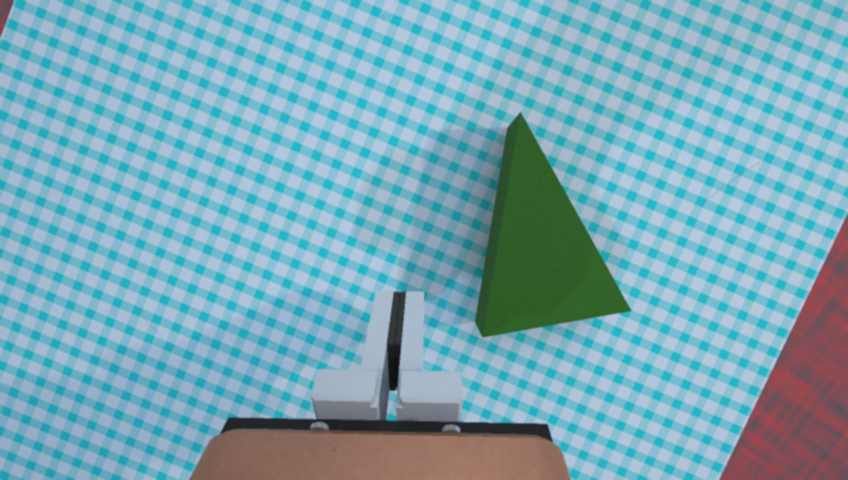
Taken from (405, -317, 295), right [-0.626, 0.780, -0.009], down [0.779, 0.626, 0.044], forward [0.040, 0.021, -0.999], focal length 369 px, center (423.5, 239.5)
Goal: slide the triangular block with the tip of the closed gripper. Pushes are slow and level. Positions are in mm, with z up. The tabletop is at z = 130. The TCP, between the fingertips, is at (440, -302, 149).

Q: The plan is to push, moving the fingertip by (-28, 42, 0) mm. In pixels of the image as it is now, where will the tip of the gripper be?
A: (527, 325)

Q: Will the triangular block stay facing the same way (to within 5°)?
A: No.

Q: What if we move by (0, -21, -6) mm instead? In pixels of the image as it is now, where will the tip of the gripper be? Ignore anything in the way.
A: (361, 279)
